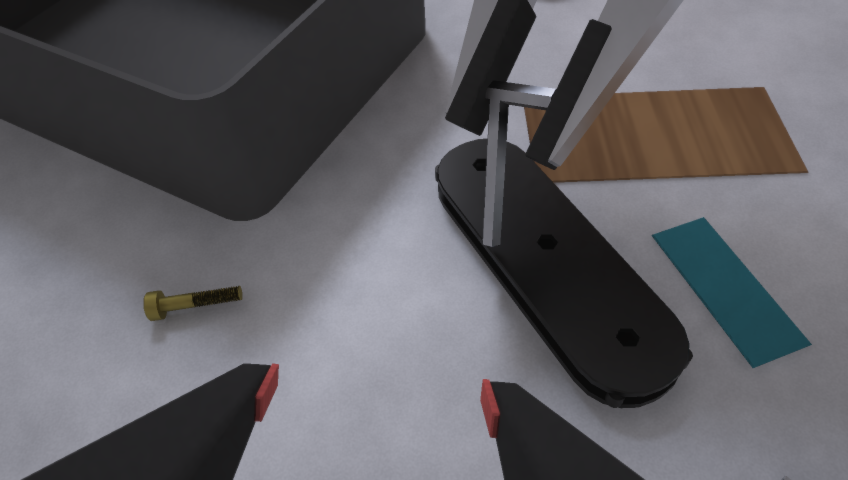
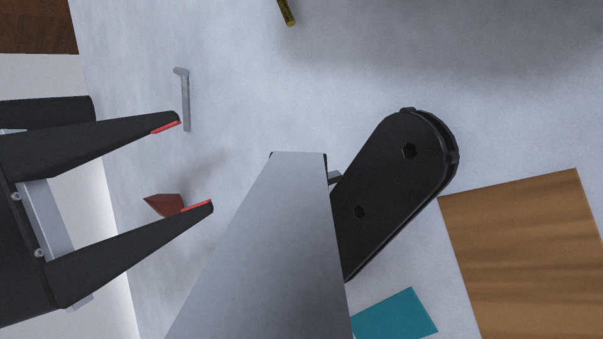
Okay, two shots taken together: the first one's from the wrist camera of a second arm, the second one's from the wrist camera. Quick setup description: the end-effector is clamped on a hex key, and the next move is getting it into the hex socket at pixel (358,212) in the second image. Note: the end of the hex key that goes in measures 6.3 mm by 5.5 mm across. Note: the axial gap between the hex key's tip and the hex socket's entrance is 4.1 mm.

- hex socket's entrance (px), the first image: (547, 241)
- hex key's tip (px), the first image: (491, 243)
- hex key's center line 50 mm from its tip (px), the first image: (499, 85)
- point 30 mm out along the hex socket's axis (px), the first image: (558, 178)
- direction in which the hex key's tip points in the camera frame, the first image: [0.00, 0.90, 0.44]
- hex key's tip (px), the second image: (336, 176)
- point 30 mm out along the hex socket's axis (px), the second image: (308, 230)
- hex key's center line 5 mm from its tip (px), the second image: (332, 177)
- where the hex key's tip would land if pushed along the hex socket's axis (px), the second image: (342, 174)
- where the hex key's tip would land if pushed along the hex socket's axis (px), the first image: (490, 251)
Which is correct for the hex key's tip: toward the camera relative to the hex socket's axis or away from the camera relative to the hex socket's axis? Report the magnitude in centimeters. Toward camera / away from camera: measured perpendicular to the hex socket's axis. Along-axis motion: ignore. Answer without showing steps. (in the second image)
away, 0.27 cm
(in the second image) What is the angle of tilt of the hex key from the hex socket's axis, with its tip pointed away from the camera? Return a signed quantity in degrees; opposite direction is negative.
26
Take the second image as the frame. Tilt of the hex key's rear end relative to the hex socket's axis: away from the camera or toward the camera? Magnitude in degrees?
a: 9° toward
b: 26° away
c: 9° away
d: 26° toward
d
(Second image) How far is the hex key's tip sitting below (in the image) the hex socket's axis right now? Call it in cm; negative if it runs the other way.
-1.87
